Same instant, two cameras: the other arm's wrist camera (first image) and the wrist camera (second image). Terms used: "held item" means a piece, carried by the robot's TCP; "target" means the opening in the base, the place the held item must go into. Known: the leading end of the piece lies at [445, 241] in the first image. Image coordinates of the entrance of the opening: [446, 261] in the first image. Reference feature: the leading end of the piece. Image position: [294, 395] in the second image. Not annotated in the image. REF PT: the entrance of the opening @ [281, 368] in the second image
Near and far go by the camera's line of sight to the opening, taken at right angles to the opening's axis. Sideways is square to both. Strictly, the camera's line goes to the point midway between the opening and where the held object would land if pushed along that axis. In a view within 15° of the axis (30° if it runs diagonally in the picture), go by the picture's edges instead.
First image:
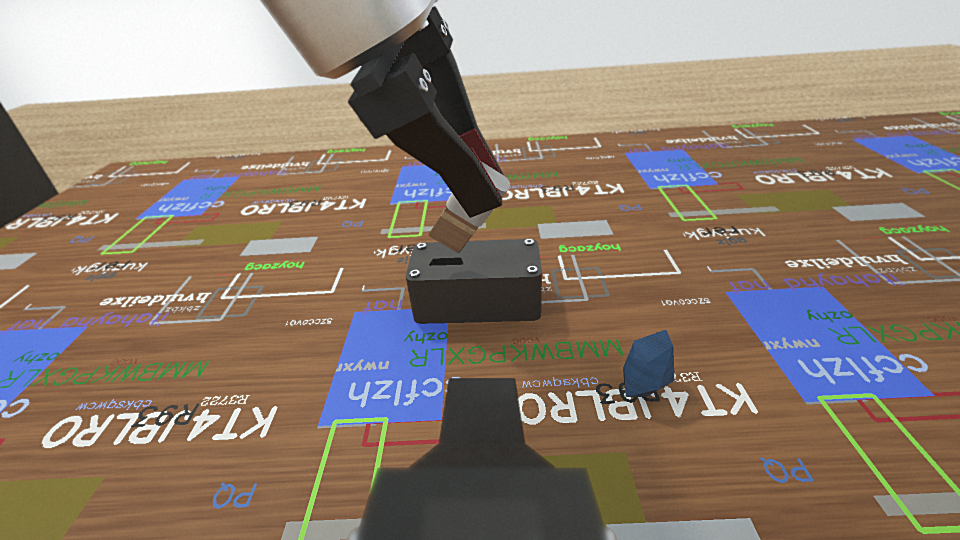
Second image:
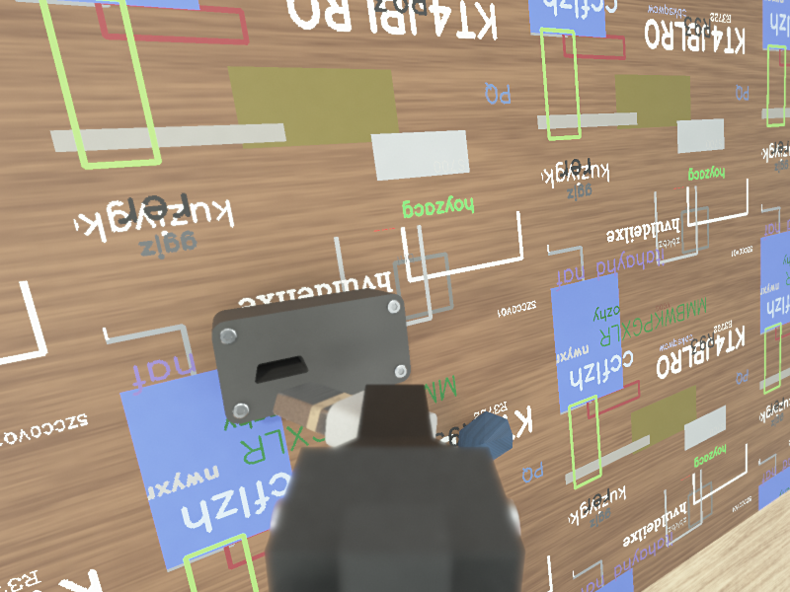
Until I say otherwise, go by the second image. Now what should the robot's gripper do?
Swing the piece's back end 27.9 degrees left and 20.8 degrees to the near side, pivoting on its tip. Twist it 9.7 degrees counterclockwise, as seen from its back end. Move the piece 5.7 mm to the near side. Then push it straight in.
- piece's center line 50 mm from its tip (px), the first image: [489, 176]
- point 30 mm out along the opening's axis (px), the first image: [441, 217]
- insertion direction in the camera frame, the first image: [0.06, 0.82, 0.57]
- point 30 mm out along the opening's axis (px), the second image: [294, 392]
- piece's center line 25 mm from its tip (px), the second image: [349, 416]
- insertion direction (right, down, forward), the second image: [-0.40, -0.10, 0.91]
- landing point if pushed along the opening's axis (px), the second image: [287, 381]
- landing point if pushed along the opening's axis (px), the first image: [448, 266]
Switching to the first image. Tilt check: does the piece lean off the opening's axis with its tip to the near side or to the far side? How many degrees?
far side, 15.8 degrees
